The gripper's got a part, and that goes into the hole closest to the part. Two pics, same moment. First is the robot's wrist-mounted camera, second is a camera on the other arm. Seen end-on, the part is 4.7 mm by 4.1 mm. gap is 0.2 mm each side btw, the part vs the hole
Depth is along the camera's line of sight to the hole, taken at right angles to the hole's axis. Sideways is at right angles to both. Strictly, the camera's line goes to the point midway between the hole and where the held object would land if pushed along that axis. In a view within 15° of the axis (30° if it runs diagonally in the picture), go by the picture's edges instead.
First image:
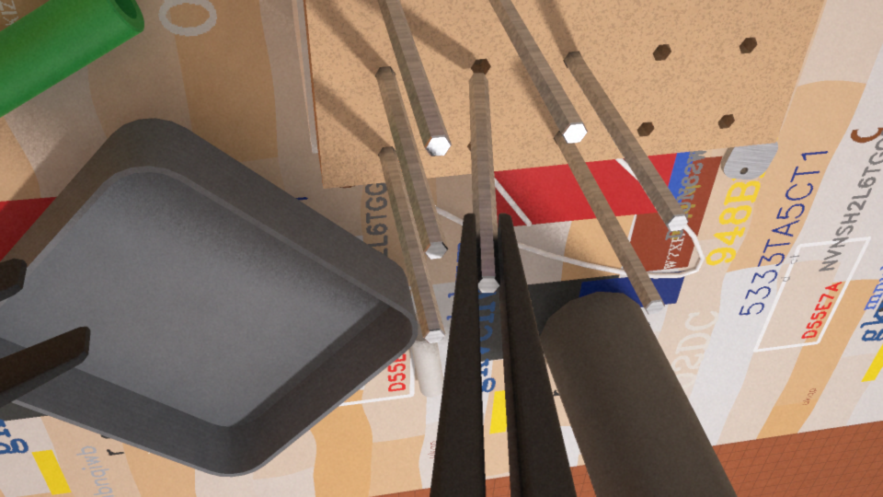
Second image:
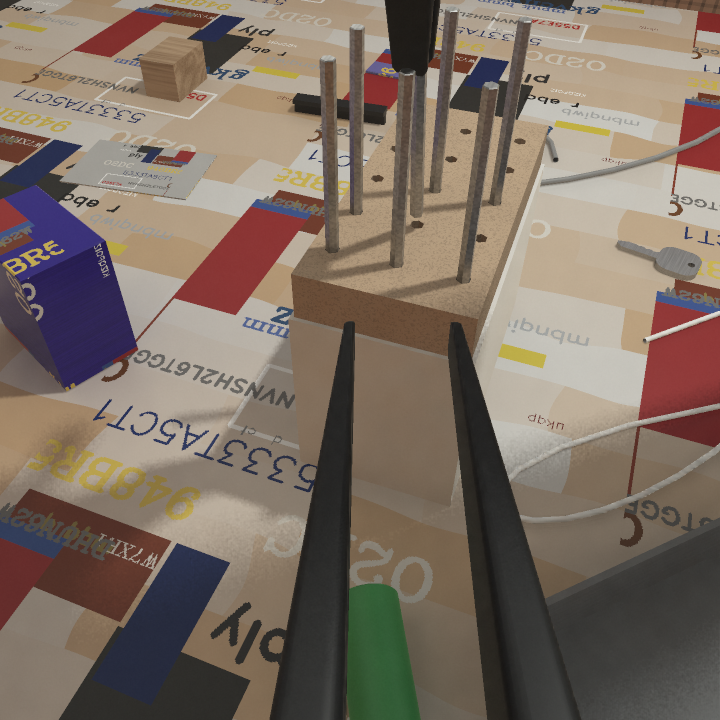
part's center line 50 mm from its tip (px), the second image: (418, 92)
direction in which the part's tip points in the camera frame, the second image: [0.05, 0.55, 0.84]
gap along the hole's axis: 5.8 mm
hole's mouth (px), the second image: (416, 224)
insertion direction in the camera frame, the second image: [-0.01, 0.70, 0.72]
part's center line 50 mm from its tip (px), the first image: (484, 209)
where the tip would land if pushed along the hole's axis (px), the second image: (415, 227)
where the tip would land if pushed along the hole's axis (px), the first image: (473, 68)

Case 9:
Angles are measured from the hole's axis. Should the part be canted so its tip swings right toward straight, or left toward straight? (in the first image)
Left

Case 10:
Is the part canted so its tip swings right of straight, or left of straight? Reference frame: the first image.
Right
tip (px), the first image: (478, 79)
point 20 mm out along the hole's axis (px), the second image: (420, 175)
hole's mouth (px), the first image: (480, 67)
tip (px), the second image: (416, 214)
